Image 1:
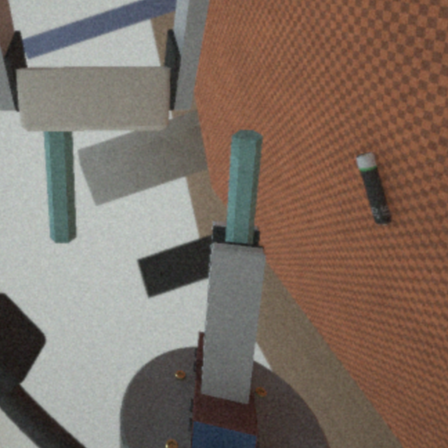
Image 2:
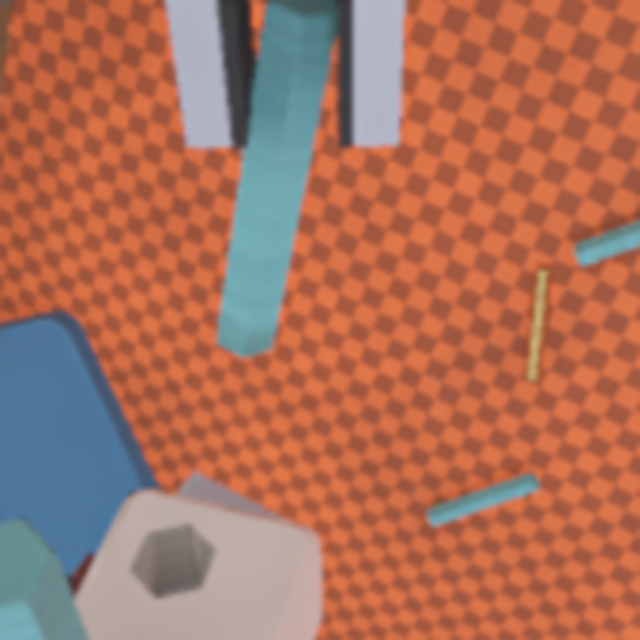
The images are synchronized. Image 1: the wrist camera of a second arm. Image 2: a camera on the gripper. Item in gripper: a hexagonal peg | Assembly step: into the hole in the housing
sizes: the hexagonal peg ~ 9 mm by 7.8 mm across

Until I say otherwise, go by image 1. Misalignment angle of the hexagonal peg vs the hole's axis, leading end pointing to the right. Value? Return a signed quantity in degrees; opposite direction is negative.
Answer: -2
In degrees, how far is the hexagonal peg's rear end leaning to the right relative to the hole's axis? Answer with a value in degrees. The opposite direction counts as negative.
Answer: 2
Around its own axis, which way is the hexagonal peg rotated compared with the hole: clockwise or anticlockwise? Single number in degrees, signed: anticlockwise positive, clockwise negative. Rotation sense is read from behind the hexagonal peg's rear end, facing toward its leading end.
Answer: 15
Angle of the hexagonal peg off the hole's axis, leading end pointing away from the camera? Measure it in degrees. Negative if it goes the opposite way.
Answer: -11
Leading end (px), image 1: (247, 134)
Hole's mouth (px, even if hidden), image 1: (134, 125)
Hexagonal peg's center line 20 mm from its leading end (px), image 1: (242, 191)
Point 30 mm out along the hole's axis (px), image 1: (133, 214)
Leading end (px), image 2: (244, 336)
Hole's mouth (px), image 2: (173, 560)
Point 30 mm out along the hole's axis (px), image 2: (137, 400)
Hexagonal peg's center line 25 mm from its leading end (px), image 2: (269, 197)
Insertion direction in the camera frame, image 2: [0.00, 0.71, 0.71]
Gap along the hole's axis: 2.6 mm
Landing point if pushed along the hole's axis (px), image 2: (246, 349)
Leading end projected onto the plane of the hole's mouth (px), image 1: (248, 126)
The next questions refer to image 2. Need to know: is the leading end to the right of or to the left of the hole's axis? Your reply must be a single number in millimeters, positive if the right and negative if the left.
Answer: 13.2
